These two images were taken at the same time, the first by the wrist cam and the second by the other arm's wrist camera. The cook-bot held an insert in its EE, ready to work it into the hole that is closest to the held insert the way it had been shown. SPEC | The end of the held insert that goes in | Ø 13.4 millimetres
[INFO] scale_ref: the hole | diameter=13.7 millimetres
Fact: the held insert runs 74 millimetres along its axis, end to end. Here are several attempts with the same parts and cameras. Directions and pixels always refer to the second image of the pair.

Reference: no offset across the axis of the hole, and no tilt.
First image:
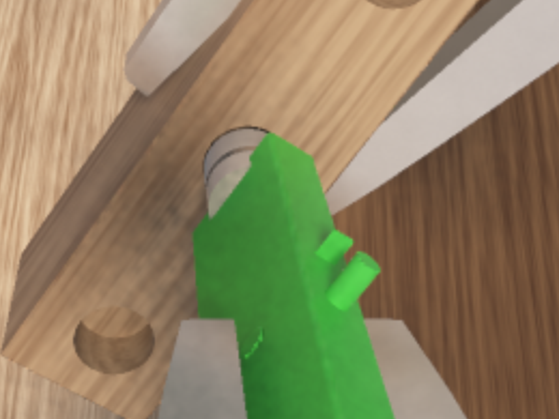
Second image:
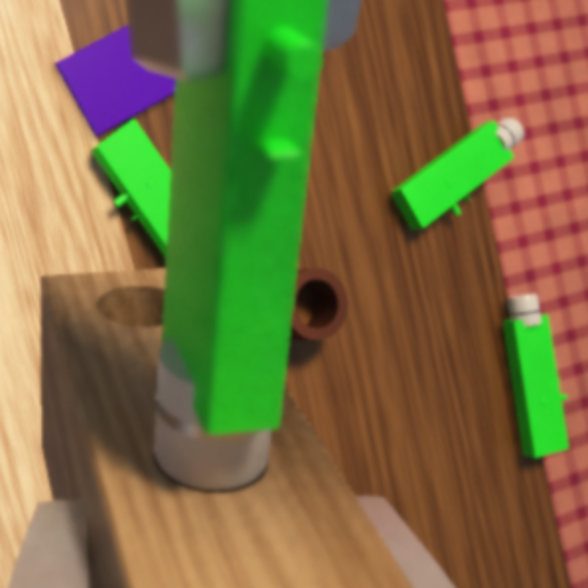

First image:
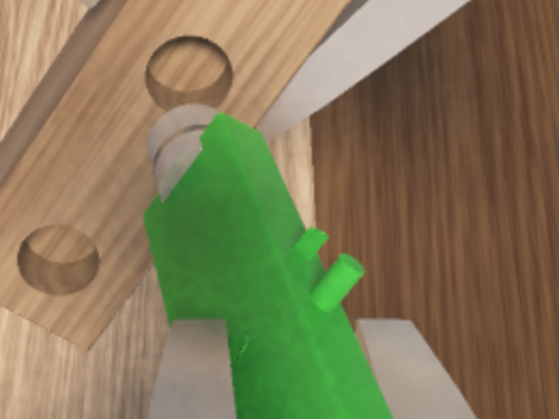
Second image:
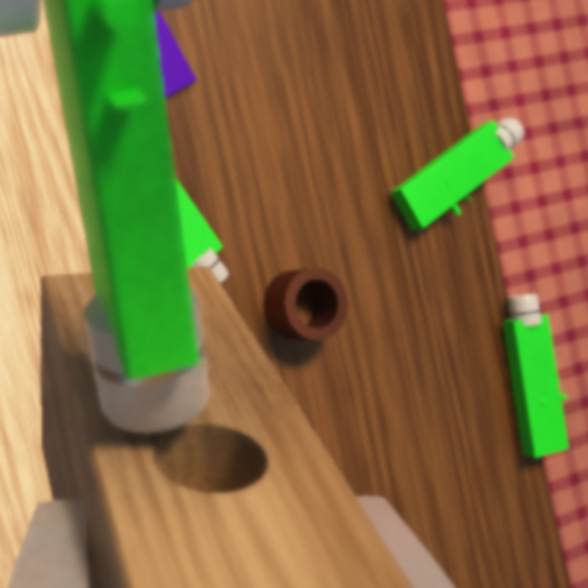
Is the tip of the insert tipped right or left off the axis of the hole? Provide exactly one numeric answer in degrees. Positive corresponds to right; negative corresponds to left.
+10

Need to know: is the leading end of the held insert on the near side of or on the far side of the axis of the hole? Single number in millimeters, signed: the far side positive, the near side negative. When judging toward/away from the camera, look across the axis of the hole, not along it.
+5.9

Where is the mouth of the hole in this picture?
[210, 457]

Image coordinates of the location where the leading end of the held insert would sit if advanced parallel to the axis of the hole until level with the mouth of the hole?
[154, 424]
